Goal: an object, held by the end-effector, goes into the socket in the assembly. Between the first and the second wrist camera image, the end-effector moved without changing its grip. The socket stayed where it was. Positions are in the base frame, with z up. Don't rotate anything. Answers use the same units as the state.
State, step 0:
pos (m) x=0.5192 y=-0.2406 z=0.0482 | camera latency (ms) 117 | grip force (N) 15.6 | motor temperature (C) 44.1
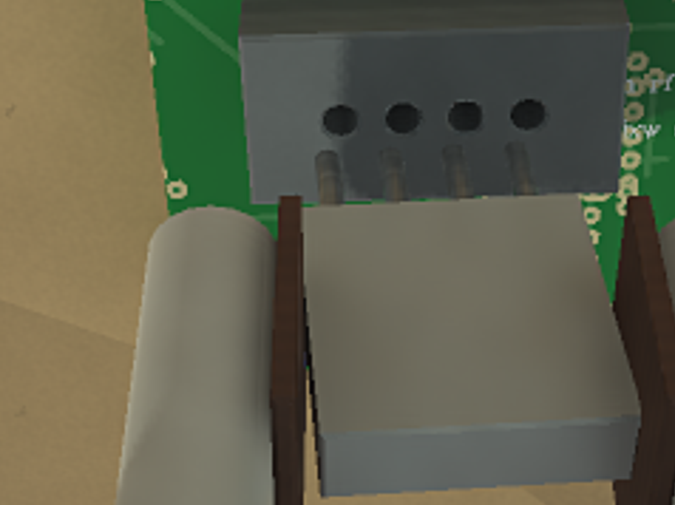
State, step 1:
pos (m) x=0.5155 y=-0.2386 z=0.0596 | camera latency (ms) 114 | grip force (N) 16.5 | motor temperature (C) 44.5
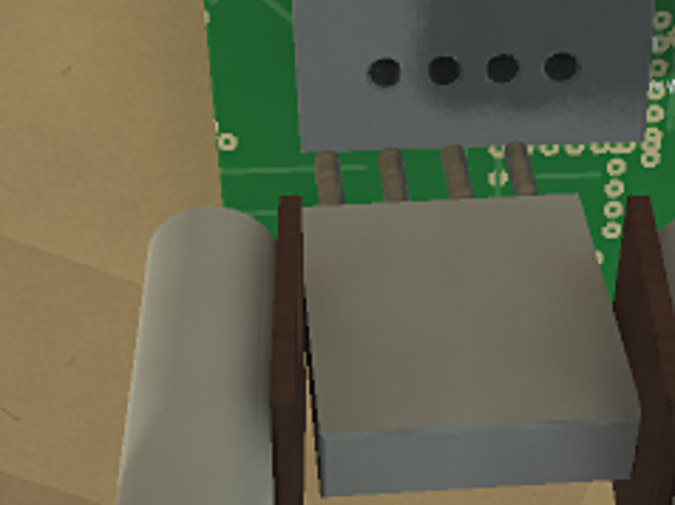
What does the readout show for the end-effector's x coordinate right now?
0.5155 m
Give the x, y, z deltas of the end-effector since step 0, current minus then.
x=-0.0037 y=0.0020 z=0.0114
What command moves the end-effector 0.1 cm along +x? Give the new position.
x=0.5165 y=-0.2386 z=0.0596
